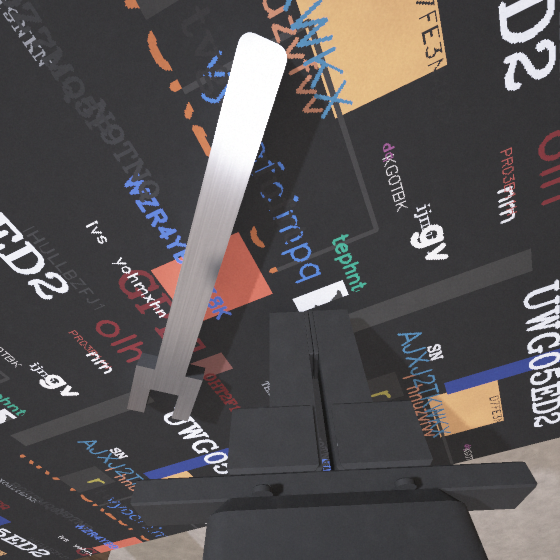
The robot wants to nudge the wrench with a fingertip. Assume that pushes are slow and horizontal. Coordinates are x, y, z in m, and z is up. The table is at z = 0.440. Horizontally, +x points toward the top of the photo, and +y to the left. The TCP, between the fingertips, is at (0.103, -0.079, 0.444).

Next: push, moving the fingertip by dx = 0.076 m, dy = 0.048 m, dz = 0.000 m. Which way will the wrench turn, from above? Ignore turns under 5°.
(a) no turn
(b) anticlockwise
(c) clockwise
b

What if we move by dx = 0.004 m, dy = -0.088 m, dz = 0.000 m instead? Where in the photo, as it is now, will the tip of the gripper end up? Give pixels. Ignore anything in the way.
(522, 313)

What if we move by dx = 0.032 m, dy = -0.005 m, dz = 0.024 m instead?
(335, 290)
